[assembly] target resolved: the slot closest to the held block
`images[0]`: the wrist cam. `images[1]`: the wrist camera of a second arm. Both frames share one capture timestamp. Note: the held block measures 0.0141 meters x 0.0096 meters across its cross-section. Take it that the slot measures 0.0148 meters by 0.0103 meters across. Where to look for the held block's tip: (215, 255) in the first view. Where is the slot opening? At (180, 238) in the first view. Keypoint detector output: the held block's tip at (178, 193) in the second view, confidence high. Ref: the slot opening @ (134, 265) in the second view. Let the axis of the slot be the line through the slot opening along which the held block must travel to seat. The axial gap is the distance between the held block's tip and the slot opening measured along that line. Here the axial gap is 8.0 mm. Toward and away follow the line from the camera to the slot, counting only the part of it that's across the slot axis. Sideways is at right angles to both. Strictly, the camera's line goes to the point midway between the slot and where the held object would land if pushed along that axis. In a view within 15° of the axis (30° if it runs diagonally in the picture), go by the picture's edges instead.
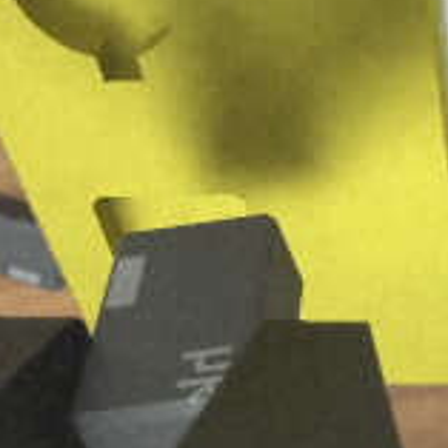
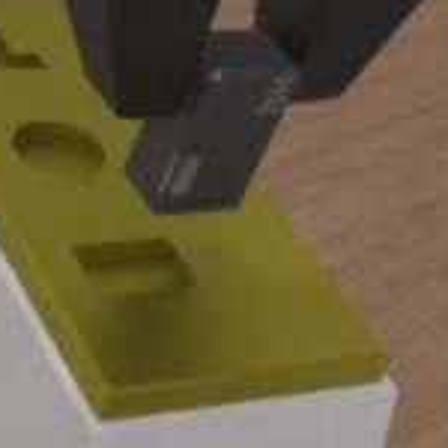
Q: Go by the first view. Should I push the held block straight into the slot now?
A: No. Tilt the held block's back end 6 degrees left, pivoting on its tip. Roll it 5 degrees clockwise, as seen from its back end. Move the held block 3.4 mm left and 6.7 mm away from the camera. Then push it straight in.

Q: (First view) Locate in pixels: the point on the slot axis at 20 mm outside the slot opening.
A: (121, 382)

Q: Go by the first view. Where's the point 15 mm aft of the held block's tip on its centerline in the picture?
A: (191, 379)

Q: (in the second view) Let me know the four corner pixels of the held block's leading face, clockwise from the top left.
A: (126, 177), (201, 172), (230, 210), (154, 216)

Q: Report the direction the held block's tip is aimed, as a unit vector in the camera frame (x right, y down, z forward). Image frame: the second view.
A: [-0.33, 0.65, 0.69]

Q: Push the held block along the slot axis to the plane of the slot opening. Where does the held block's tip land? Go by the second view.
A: (164, 242)

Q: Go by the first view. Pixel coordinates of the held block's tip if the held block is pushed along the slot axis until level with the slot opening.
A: (234, 203)
